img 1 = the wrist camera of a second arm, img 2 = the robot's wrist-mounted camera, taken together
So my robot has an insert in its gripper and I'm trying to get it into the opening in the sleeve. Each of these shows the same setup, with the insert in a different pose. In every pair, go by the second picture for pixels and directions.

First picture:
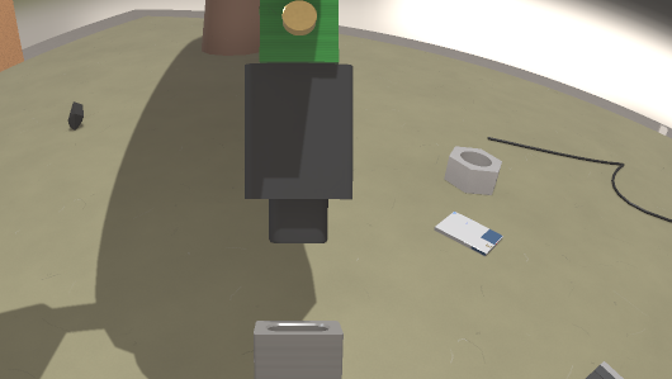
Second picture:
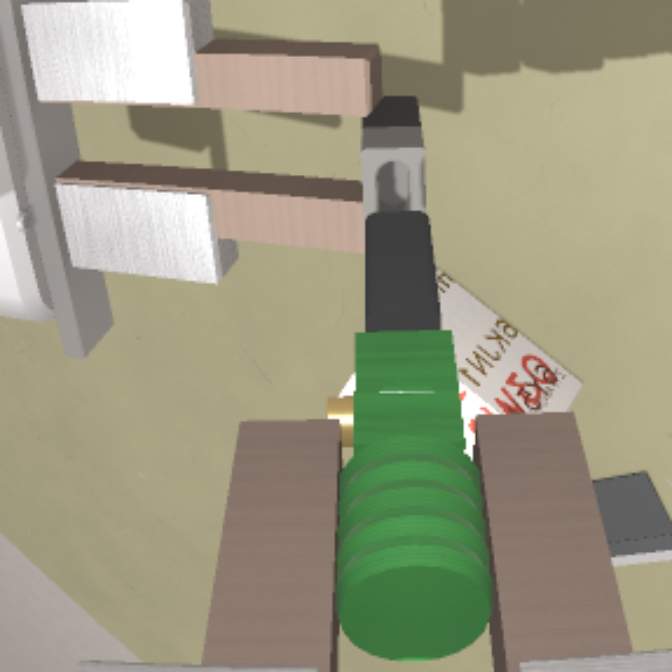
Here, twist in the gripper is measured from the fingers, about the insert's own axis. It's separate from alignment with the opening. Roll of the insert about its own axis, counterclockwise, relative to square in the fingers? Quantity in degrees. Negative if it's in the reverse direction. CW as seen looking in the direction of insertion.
0

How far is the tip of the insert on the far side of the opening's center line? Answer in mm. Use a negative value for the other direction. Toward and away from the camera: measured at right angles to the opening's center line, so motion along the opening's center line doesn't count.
0

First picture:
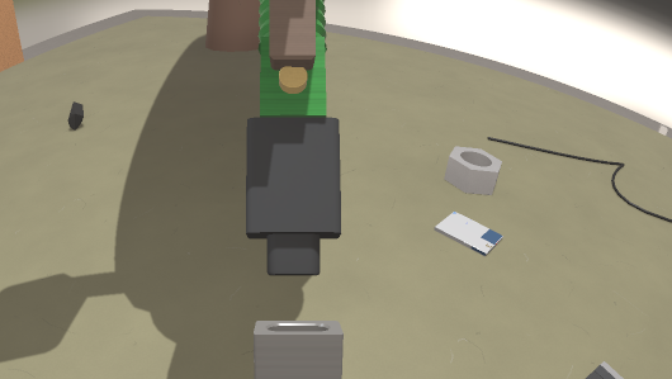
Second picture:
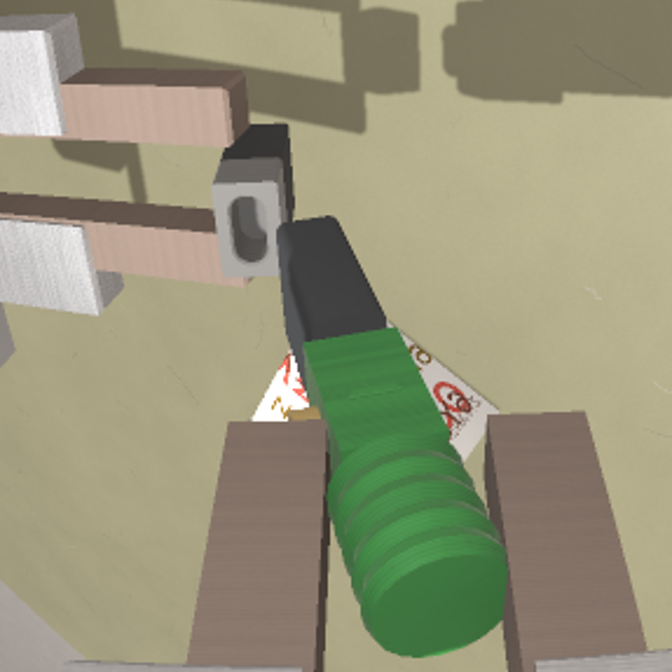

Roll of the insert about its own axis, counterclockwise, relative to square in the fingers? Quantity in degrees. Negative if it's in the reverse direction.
0

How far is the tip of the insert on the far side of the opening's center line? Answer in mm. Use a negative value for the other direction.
-3

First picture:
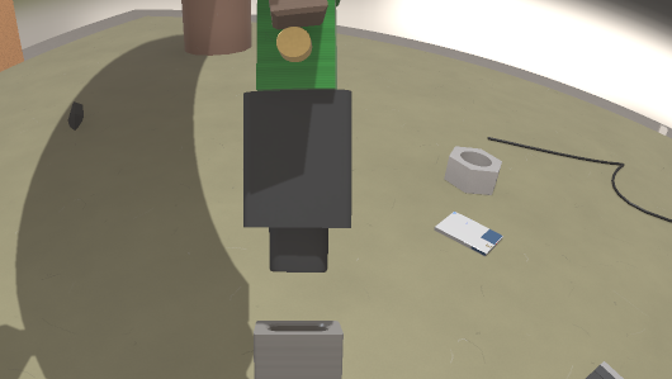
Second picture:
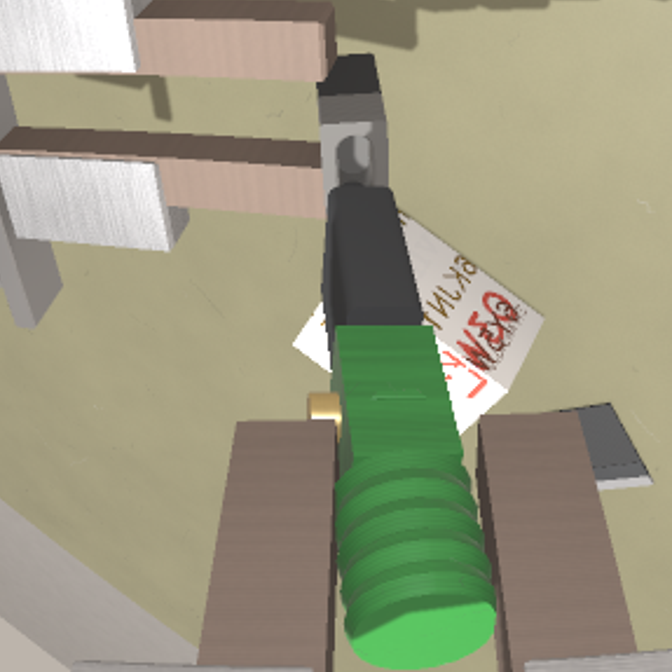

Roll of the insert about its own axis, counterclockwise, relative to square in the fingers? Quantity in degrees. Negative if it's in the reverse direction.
-7

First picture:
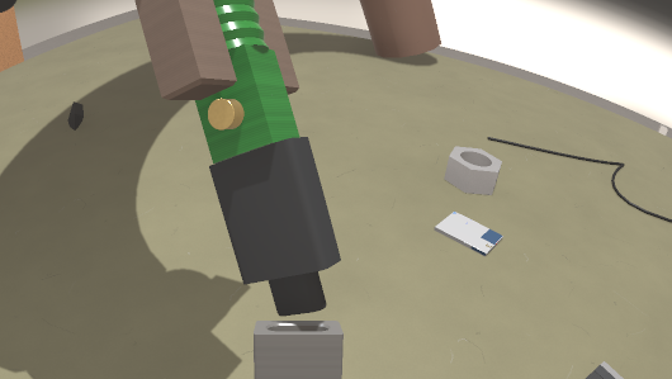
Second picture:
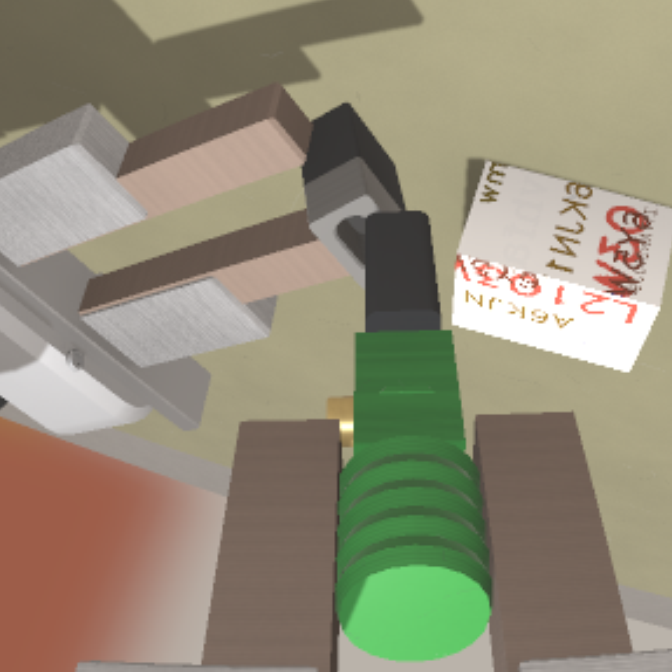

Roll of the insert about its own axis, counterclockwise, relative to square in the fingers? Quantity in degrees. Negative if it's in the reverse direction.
0

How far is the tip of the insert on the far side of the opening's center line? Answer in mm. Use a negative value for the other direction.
-1

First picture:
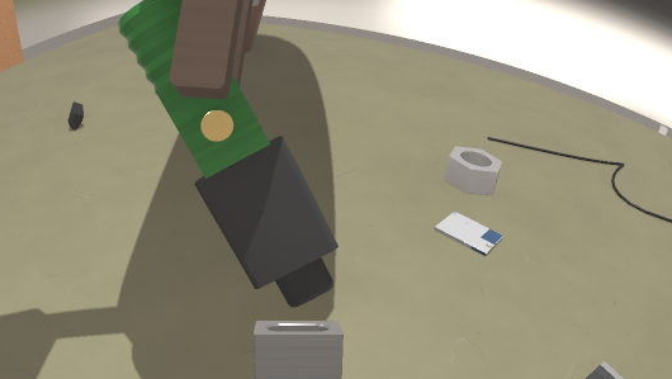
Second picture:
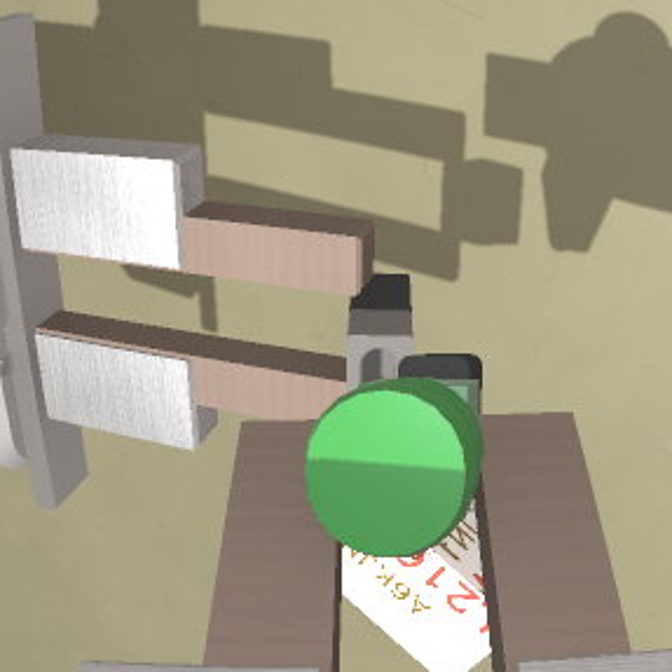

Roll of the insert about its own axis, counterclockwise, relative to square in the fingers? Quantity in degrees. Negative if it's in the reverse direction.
-3

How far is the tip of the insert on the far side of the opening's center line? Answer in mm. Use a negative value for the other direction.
+5

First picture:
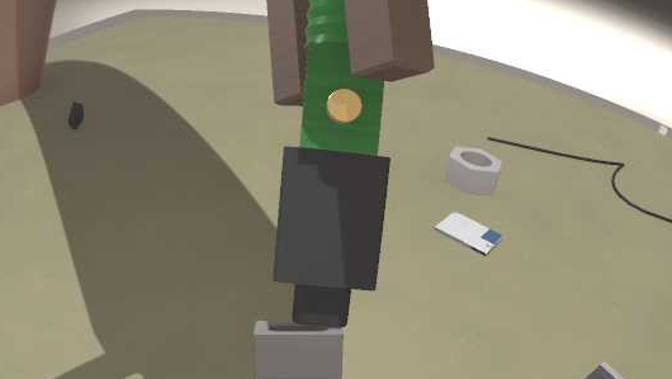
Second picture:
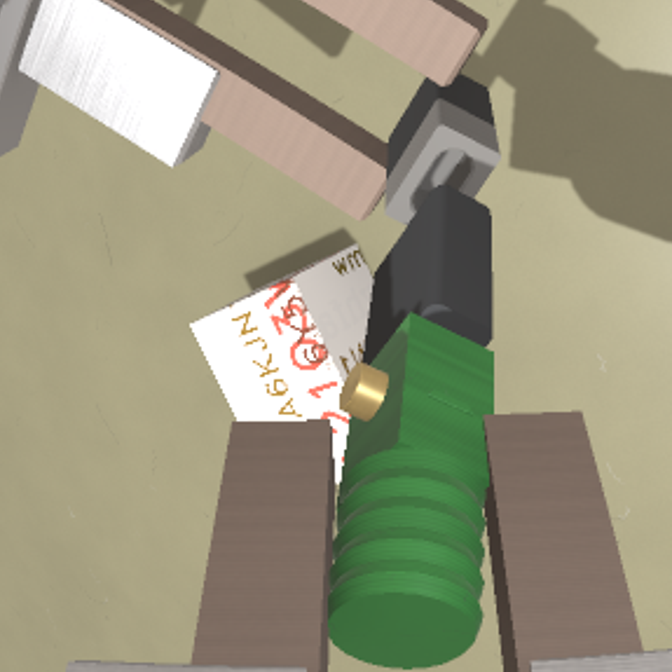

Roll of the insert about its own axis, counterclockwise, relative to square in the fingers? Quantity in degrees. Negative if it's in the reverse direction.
-30

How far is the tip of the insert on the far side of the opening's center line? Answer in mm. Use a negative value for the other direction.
+4
